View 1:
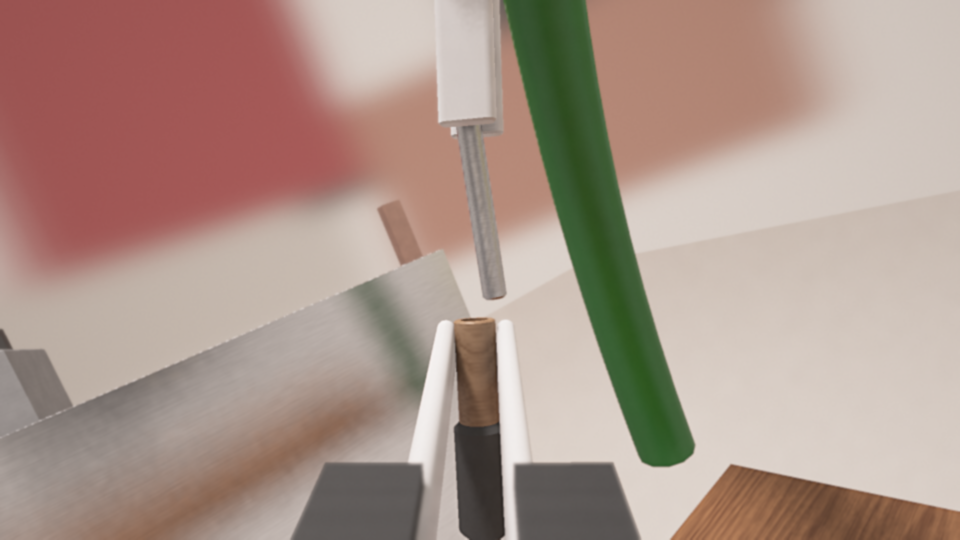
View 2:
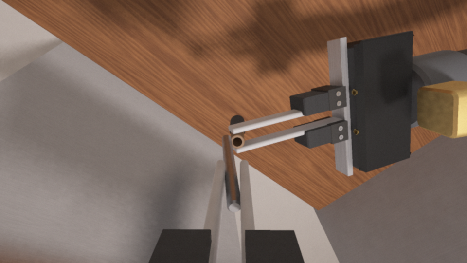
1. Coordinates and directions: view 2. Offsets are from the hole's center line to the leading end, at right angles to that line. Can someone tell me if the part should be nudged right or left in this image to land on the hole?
It should be nudged right.
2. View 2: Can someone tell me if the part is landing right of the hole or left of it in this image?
It's landing left of it.
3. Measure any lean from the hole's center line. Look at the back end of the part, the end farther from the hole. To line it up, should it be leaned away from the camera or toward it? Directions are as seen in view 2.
Toward it
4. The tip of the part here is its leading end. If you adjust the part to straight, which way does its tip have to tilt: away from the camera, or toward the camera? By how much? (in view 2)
Away from the camera, 4.6 degrees
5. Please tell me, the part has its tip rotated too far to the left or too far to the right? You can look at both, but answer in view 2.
Too far to the left.
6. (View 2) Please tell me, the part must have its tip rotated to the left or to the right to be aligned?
To the right.
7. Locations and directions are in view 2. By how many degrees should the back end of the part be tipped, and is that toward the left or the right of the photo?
5.7°, toward the left.
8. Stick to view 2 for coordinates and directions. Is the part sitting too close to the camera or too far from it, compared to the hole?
Too close
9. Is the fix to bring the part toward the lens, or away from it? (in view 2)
Away from the lens, 4.0 mm.
